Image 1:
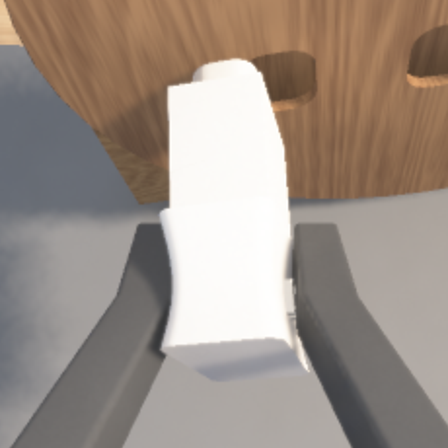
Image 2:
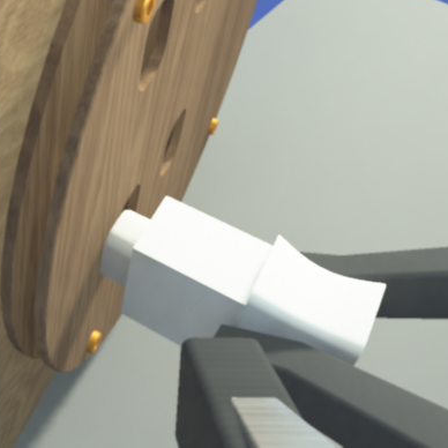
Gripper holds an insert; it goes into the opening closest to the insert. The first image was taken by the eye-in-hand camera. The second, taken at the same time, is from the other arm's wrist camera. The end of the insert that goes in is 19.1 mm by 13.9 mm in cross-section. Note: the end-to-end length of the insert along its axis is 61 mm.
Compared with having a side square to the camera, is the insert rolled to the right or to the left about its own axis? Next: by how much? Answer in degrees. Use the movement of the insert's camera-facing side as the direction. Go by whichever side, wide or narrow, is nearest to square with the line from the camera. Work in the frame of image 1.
Left, 11 deg
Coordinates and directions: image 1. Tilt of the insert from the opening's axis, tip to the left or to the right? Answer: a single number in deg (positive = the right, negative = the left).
+3
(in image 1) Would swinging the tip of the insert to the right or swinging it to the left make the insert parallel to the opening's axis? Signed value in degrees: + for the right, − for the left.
-3
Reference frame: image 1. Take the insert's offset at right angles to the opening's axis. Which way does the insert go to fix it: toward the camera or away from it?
Away from the camera, 3 mm.
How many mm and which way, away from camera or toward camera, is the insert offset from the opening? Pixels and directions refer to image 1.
3 mm toward the camera.
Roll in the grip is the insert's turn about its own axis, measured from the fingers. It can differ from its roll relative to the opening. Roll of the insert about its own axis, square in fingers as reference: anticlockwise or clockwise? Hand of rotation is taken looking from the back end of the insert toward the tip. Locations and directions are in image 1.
Anticlockwise
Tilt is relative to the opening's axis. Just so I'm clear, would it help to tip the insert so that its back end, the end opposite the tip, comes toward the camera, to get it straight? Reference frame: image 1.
Yes
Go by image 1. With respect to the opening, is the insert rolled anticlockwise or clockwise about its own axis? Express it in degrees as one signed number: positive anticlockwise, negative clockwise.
+5
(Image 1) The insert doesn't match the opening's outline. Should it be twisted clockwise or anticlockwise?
clockwise
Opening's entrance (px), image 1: (279,83)
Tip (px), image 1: (229,85)
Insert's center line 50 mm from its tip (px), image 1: (240,306)
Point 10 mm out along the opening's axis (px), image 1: (285,122)
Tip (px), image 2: (113,241)
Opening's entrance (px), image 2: (126,221)
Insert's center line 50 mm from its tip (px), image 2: (297,335)
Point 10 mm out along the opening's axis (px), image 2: (159,235)
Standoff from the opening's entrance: 1 mm
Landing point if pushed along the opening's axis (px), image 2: (111,240)
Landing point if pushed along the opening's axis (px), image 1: (229,82)
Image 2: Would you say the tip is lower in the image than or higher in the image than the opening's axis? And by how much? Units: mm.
Lower, 6 mm
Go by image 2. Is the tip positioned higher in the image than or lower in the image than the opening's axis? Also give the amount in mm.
Lower, 6 mm
